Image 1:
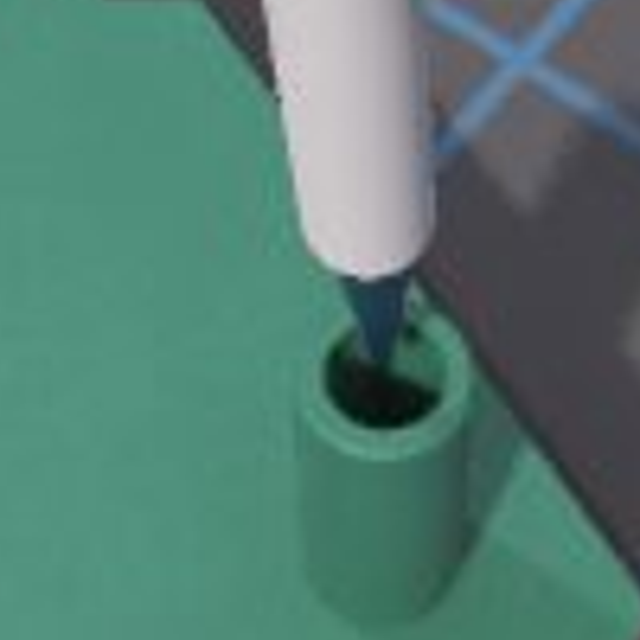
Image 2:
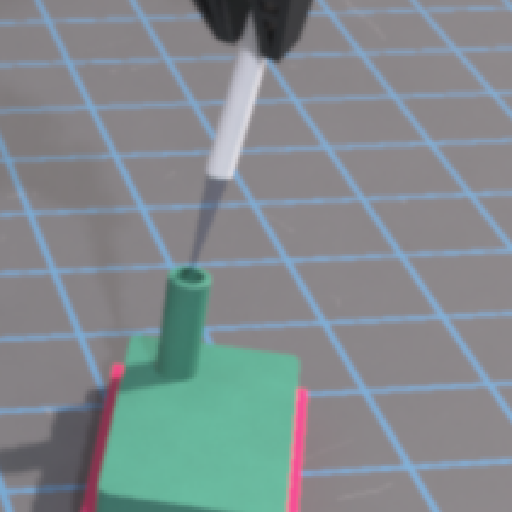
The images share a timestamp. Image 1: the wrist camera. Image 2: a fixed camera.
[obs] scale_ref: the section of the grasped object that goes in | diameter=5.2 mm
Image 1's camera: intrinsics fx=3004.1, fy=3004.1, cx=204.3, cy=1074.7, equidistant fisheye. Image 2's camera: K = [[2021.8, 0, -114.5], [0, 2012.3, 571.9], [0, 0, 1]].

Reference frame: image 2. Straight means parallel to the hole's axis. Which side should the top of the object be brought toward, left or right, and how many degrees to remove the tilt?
Left, 7°
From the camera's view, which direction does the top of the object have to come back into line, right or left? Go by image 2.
Left
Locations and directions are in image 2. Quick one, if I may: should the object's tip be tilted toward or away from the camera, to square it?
Away
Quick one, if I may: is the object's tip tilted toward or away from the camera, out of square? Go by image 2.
Toward
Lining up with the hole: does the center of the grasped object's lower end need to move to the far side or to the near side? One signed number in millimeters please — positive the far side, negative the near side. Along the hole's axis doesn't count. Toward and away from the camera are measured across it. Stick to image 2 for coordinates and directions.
0.1
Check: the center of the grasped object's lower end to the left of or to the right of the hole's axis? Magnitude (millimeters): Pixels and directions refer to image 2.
0.0 mm
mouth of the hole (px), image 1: (385, 374)
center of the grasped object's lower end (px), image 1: (383, 361)
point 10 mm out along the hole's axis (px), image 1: (386, 296)
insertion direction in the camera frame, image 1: [0.05, 0.22, 0.97]
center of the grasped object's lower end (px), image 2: (190, 270)
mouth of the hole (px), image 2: (189, 275)
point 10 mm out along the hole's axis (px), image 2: (194, 240)
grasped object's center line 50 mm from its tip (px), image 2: (245, 78)
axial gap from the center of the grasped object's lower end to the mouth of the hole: 1.5 mm
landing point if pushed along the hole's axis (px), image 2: (189, 276)
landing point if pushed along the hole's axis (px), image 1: (383, 373)
